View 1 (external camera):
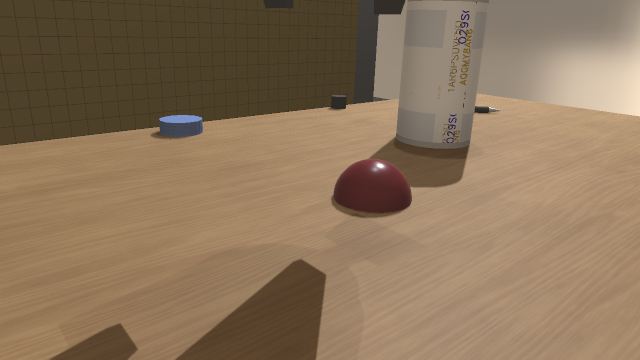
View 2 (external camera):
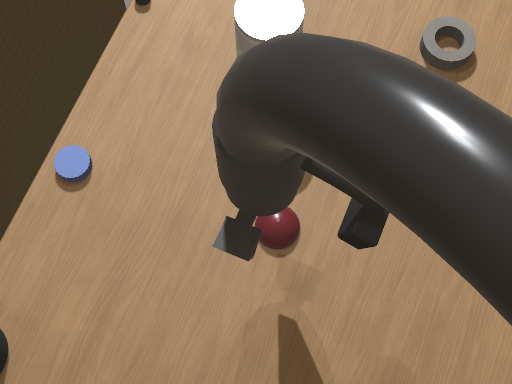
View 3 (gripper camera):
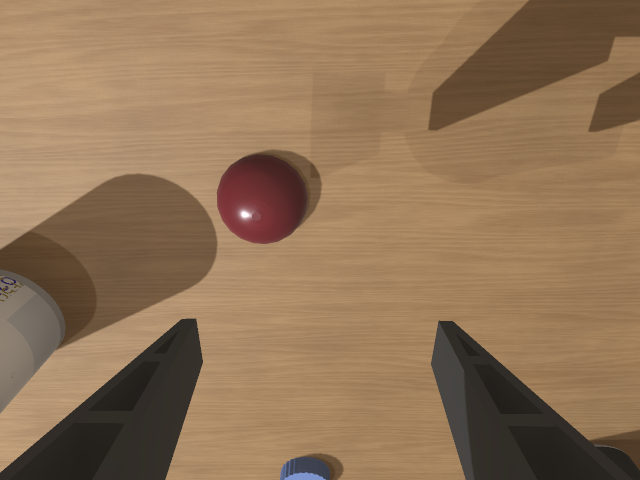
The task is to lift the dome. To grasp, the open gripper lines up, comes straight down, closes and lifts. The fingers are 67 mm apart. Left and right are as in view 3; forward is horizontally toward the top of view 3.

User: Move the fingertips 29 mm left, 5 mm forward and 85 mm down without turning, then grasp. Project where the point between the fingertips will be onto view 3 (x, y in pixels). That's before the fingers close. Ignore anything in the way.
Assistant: [257, 213]

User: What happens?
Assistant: It slips out of the fingers as they lift.

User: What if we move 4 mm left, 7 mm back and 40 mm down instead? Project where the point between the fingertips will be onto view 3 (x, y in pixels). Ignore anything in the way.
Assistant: [308, 287]

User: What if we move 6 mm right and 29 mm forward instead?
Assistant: [340, 253]
